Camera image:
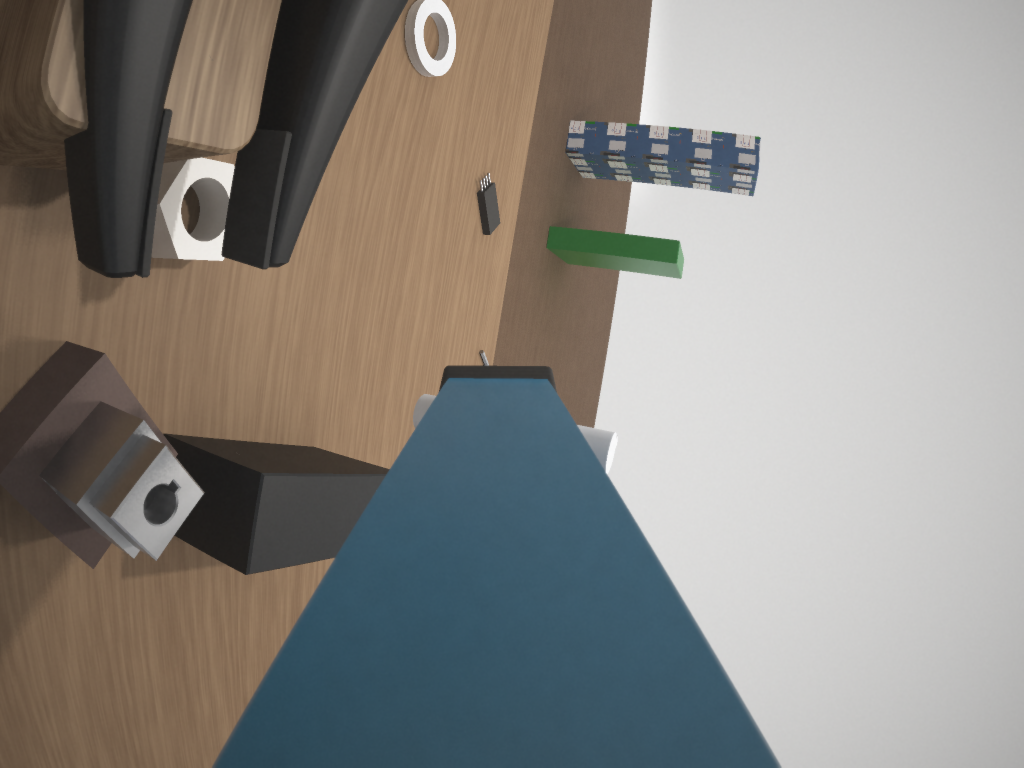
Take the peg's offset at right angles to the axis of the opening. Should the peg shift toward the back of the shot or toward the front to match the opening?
Toward the front
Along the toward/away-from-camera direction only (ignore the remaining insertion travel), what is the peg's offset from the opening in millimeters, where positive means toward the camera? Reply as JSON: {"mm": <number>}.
{"mm": -27}
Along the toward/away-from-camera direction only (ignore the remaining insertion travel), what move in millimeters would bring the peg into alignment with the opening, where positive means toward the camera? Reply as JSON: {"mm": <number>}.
{"mm": 27}
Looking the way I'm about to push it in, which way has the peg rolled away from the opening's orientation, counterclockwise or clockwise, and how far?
Clockwise, 21.8°.
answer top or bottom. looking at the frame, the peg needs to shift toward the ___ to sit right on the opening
bottom
